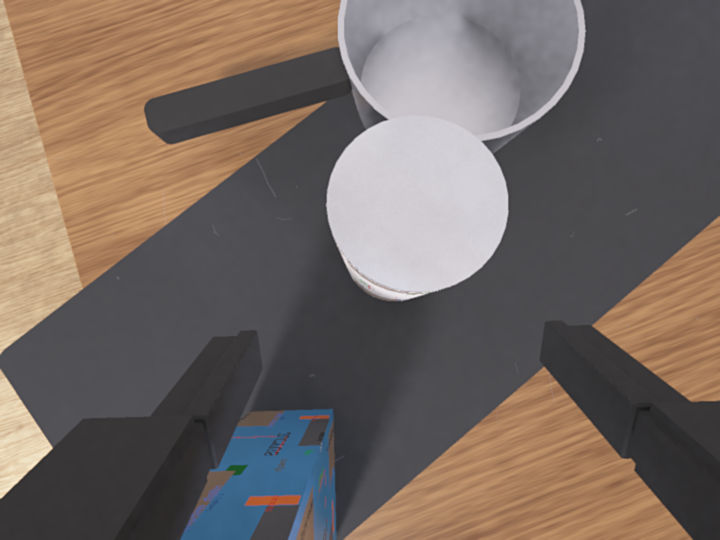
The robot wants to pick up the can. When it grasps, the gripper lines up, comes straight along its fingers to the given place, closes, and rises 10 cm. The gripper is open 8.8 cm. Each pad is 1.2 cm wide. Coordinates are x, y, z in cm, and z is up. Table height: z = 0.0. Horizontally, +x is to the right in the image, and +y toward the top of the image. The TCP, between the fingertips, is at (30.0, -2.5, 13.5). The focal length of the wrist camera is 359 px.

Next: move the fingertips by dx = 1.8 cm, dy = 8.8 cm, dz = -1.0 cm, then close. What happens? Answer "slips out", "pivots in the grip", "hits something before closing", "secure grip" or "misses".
slips out

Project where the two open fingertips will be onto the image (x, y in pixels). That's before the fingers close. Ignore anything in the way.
(325, 106) and (564, 96)

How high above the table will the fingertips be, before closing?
12.4 cm
